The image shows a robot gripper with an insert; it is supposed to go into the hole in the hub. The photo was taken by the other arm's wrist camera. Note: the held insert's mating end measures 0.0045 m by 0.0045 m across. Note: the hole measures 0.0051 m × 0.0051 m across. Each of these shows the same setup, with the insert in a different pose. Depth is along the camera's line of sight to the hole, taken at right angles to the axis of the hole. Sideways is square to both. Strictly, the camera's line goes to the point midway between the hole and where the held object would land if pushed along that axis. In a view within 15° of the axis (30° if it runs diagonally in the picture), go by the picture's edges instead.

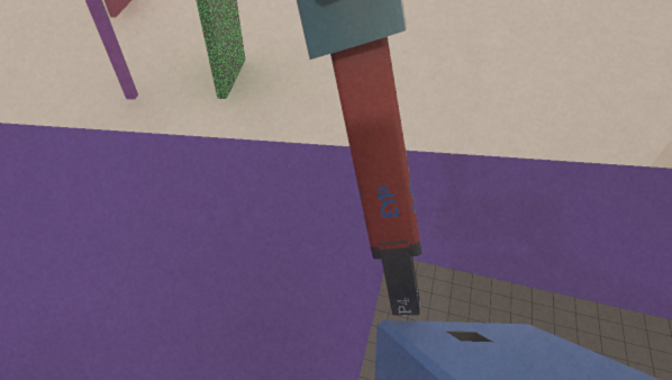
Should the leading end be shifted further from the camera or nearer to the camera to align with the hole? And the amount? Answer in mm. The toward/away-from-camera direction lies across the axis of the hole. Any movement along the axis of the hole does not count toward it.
1.8 mm nearer

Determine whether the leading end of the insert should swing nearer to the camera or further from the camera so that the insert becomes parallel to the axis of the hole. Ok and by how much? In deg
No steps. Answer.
24° nearer

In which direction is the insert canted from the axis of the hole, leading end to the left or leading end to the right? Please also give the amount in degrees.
9° right

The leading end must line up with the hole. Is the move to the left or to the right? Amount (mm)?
9.7 mm right

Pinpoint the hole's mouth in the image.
[468, 336]

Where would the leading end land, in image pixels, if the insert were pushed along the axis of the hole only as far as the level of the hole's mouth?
[405, 324]

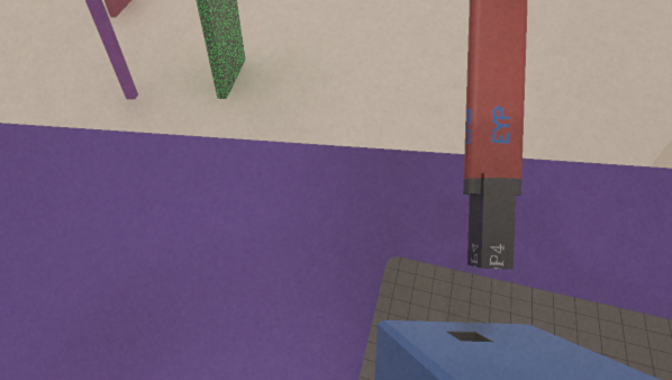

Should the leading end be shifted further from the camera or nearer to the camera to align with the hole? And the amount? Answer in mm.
4.1 mm further

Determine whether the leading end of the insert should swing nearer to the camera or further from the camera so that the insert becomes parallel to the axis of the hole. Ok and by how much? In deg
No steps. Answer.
2° further

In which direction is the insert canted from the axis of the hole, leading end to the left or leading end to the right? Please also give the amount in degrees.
1° right

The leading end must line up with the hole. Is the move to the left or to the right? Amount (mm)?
2.3 mm left

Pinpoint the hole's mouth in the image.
[468, 336]

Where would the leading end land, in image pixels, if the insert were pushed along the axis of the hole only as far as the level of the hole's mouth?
[485, 346]

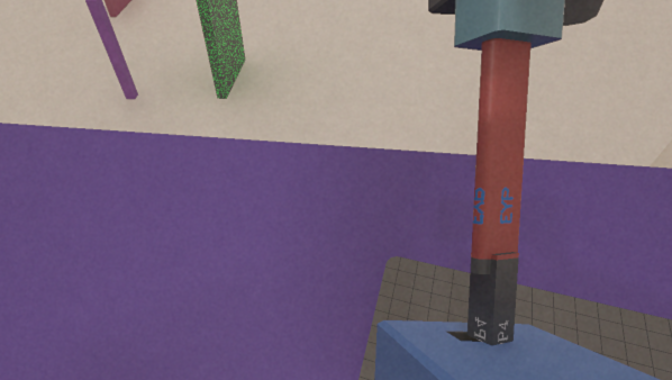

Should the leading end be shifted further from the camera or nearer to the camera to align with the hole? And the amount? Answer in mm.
0.9 mm further

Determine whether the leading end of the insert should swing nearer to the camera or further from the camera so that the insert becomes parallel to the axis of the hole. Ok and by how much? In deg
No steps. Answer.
5° nearer

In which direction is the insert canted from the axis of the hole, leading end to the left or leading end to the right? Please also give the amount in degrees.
0°

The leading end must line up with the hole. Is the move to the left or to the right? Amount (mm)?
2.9 mm left

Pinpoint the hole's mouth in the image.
[468, 336]

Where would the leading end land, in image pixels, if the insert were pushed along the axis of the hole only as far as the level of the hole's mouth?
[489, 341]

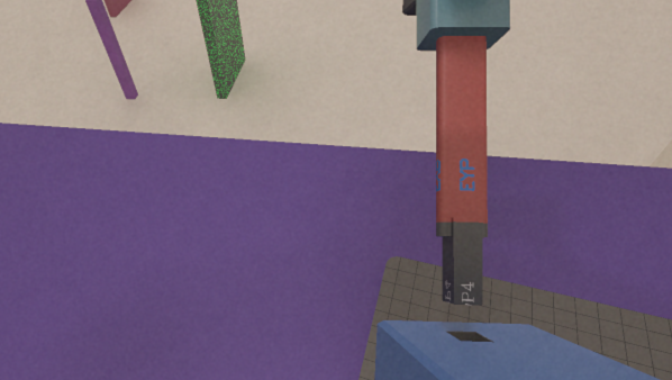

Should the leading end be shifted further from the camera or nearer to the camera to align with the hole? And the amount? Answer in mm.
0.1 mm nearer

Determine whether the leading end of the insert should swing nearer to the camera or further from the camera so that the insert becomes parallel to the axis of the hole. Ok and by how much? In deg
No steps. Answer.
5° further

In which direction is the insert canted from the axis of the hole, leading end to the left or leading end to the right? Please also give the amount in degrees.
3° right

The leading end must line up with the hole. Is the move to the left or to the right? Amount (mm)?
1.2 mm right

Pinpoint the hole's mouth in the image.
[468, 336]

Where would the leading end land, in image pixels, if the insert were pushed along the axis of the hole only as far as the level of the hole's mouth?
[460, 334]

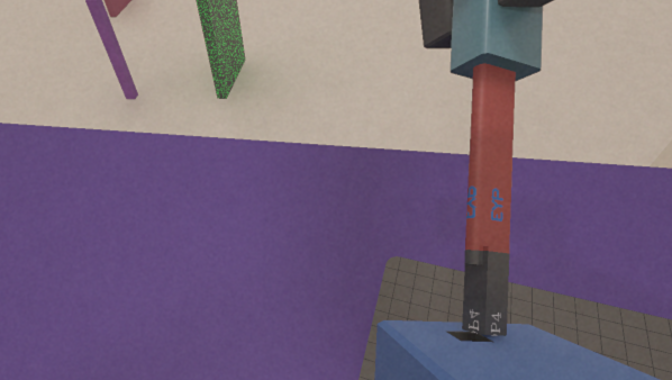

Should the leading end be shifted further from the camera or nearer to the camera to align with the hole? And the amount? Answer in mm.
1.4 mm nearer

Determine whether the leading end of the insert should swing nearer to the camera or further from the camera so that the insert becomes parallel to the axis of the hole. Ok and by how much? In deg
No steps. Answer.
8° further

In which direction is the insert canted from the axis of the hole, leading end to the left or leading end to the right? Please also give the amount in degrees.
1° right

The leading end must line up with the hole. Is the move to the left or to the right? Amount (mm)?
2.1 mm left

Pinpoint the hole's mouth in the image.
[468, 336]

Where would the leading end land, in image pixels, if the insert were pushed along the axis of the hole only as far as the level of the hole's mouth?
[483, 336]

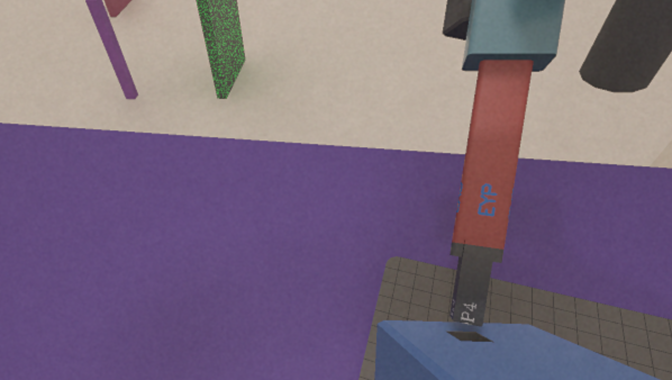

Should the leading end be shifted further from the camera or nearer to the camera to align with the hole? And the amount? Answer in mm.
4.1 mm nearer

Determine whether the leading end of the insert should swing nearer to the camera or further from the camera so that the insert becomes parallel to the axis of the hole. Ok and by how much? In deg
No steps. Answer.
4° further

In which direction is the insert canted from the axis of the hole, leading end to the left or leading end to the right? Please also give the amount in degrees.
5° left

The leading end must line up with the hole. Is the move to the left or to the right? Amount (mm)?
0.6 mm right

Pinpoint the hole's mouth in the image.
[468, 336]

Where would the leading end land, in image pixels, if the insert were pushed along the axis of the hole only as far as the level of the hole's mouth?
[464, 329]

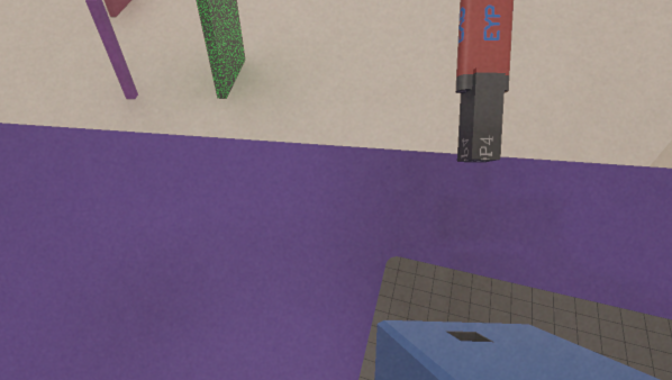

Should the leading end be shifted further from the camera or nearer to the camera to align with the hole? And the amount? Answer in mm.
0.0 mm

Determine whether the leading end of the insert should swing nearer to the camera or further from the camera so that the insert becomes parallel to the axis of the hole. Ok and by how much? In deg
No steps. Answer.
0°

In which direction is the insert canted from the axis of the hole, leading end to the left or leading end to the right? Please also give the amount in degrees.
0°

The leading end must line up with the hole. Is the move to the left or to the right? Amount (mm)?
0.0 mm

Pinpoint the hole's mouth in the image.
[468, 336]

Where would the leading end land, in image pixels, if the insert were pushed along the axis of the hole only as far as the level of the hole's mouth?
[468, 336]

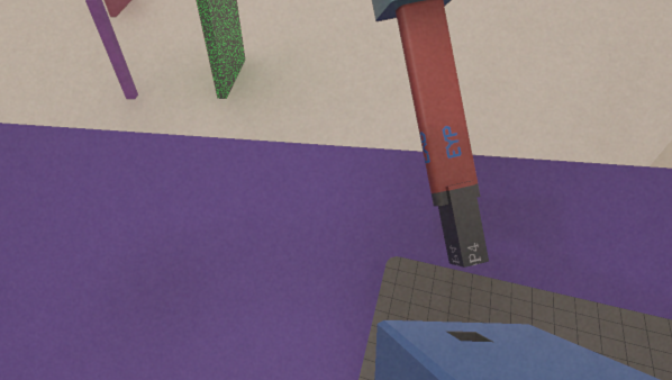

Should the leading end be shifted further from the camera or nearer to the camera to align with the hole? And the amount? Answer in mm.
5.1 mm nearer

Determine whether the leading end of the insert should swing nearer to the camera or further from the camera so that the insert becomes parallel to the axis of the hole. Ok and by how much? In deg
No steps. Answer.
7° nearer

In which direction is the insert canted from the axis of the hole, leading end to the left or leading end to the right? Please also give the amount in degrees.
12° right

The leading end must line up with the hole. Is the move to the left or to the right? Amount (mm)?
0.6 mm right

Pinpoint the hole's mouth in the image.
[468, 336]

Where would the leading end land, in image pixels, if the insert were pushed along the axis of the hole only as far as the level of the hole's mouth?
[465, 327]
